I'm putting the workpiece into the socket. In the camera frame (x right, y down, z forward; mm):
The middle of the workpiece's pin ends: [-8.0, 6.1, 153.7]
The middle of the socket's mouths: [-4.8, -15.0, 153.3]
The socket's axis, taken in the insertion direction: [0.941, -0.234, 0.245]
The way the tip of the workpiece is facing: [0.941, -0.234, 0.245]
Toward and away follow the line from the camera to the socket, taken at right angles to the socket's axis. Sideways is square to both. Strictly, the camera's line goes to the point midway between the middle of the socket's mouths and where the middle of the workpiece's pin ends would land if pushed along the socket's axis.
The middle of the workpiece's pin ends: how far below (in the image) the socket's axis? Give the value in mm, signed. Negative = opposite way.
19.8
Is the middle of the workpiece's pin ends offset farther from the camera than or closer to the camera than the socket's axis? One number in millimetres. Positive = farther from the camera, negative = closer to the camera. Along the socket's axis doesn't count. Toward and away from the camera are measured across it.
1.6
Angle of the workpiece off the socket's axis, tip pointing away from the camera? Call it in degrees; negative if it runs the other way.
0
